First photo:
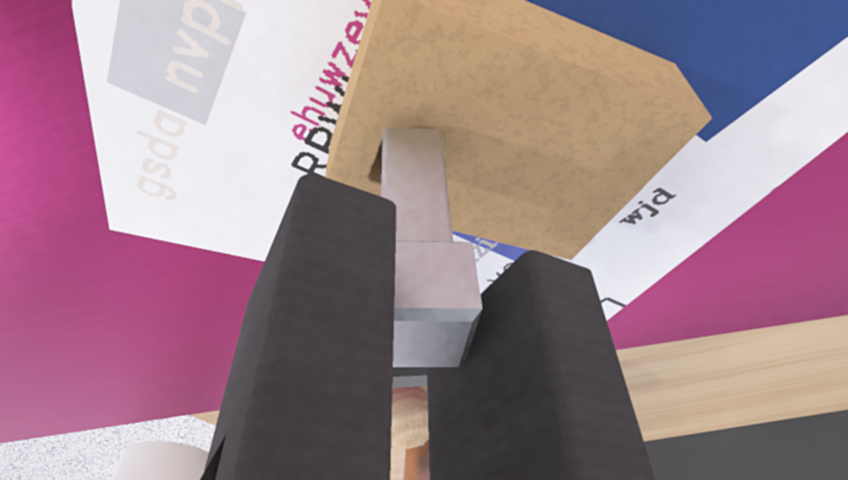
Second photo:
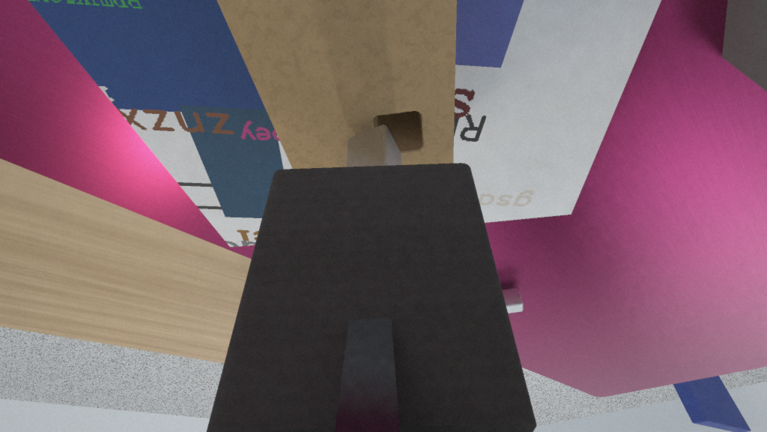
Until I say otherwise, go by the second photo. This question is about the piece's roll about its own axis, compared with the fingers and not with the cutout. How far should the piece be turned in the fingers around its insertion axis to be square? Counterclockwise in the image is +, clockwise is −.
-23°

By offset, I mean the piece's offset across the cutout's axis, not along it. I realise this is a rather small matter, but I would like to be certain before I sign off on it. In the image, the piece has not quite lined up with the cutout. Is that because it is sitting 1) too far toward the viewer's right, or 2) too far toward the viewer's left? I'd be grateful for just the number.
2

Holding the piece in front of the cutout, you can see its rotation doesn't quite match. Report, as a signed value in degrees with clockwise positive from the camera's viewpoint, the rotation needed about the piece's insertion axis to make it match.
+17 degrees

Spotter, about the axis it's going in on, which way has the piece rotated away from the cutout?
Counterclockwise

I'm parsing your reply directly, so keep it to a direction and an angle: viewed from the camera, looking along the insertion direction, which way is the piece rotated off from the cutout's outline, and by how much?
counterclockwise 17°

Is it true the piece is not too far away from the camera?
No

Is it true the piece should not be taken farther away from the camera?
Yes
